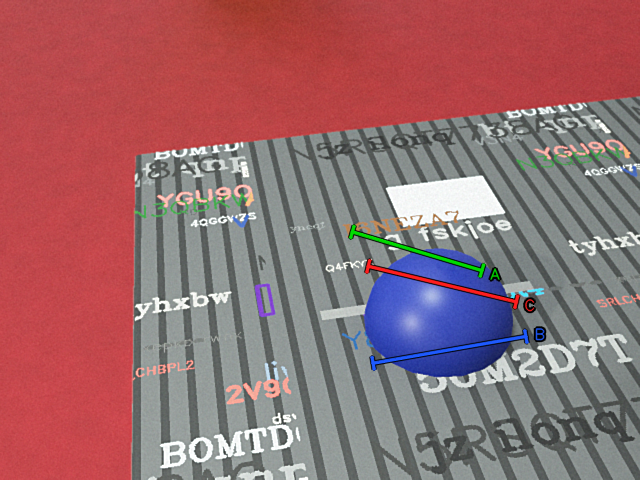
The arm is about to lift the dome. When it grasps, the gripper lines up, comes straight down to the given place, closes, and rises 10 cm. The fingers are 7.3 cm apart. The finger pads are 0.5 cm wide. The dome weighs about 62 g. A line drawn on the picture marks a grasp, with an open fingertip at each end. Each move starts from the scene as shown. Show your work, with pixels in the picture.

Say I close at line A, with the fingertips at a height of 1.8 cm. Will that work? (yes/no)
Open fingertips: [352, 231] and [481, 270]
Way in: a finger hits the dome at [482, 265].
Answer: no

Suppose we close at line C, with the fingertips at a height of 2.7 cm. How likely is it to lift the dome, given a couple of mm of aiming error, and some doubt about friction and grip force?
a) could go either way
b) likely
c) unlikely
Open fingertips: [368, 266] and [516, 301]
Way in: clear.
The fingers overlap it by 1.0 cm from their tips.
They meet a corner or a slope.
That's too steep for friction to hold.
Answer: c
